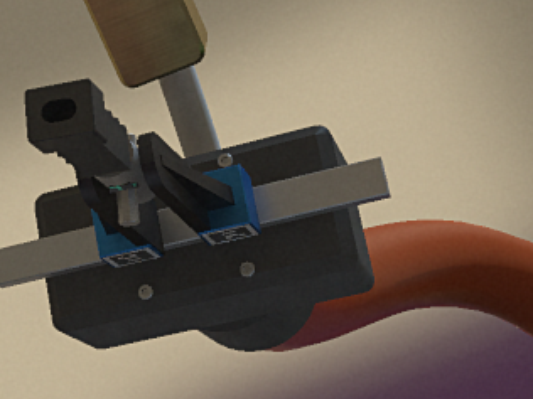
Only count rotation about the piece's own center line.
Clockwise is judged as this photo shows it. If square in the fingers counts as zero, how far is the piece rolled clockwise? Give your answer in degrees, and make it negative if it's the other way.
5

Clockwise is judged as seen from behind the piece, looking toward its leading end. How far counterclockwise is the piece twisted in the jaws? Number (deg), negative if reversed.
5

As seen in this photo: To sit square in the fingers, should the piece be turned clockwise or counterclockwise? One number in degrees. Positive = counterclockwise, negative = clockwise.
5
